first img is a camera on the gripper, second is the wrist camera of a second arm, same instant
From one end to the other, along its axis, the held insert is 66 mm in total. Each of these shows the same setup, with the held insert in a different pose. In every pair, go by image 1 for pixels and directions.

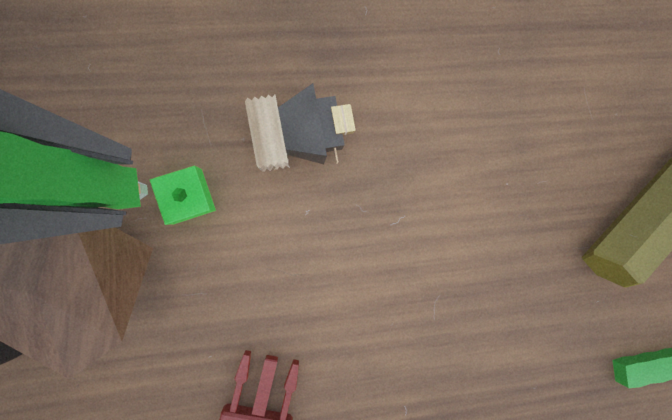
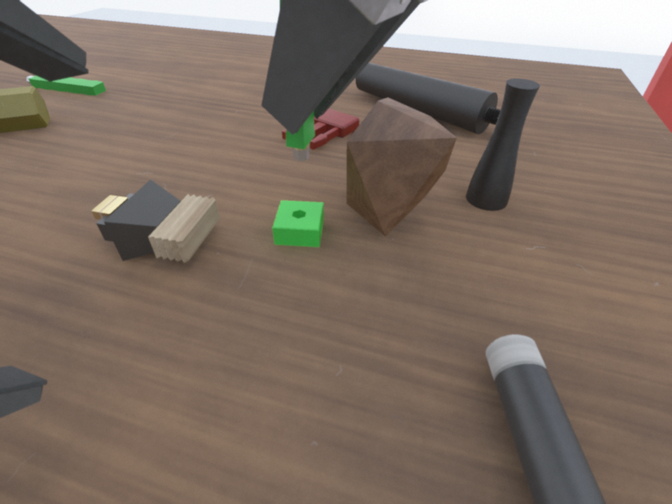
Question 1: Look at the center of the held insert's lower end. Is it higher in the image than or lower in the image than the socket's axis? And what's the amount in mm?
lower, 1 mm

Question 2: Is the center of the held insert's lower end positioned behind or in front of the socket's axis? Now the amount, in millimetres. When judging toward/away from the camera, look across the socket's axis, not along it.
behind, 2 mm

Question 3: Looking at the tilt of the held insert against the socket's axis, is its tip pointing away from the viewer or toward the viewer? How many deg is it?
toward, 1°
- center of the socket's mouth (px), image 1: (179, 194)
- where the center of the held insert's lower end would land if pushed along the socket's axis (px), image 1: (174, 196)
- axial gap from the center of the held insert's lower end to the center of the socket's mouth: 27 mm

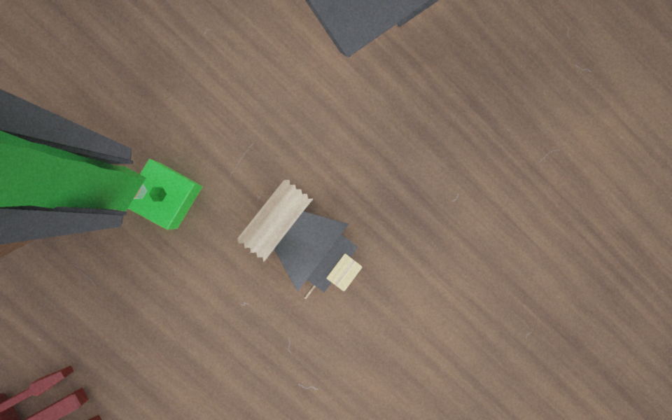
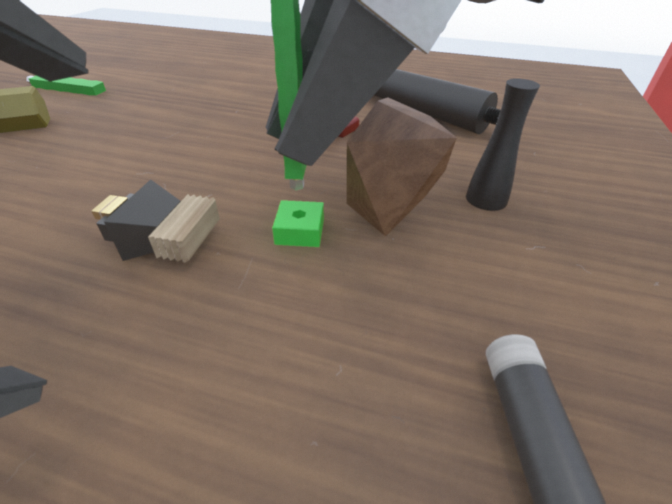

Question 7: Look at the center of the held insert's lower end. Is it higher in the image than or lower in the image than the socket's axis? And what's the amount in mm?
0 mm

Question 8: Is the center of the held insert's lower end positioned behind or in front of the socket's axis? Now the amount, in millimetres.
0 mm

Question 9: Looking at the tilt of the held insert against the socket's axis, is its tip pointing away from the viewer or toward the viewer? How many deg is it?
0°
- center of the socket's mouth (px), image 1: (157, 194)
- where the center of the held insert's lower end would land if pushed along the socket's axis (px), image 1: (157, 194)
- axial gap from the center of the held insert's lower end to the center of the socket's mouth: 14 mm

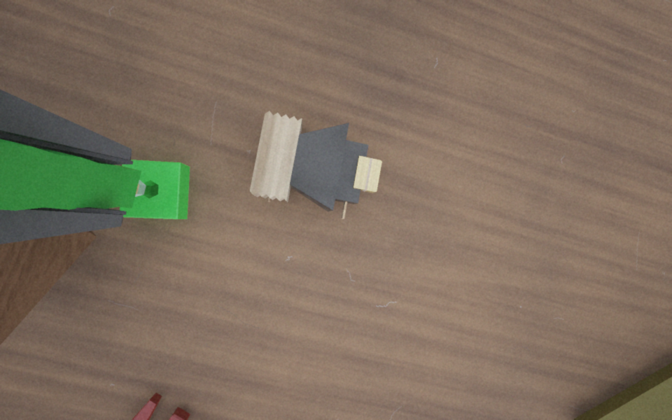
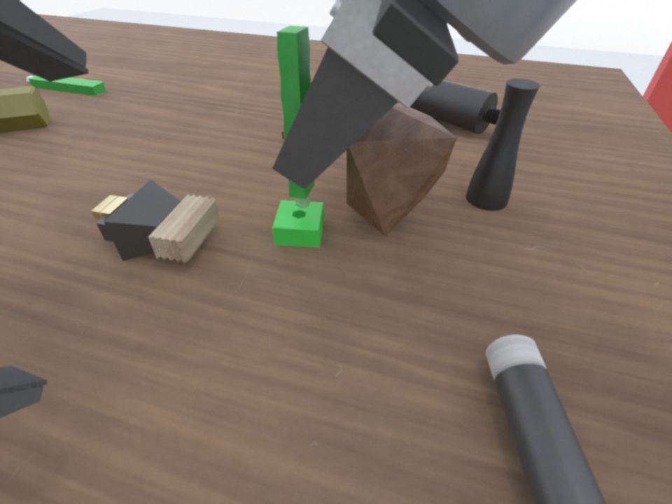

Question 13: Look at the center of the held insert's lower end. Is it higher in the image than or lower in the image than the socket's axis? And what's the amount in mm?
0 mm

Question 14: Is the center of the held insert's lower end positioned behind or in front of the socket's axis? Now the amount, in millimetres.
behind, 2 mm

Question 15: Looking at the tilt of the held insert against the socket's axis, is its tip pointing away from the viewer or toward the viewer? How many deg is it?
away, 1°
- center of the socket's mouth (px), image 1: (149, 189)
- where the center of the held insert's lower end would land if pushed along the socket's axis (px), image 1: (144, 189)
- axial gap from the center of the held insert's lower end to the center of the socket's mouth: 5 mm

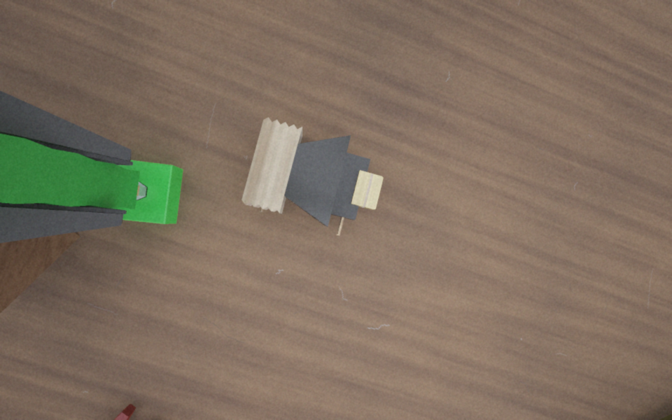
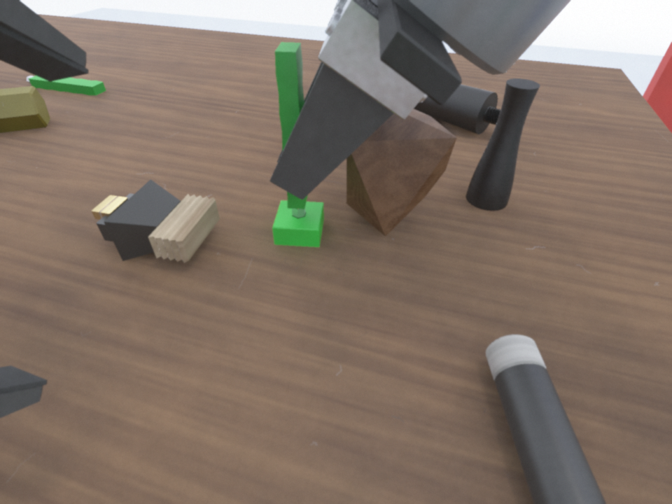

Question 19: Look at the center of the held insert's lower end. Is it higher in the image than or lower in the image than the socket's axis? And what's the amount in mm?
0 mm

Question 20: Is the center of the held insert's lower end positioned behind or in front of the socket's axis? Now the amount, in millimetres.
0 mm

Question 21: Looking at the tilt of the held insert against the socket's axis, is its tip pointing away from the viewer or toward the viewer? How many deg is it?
0°
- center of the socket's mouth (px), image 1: (138, 191)
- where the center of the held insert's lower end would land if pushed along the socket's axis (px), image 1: (138, 191)
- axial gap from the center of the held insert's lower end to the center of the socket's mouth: 0 mm
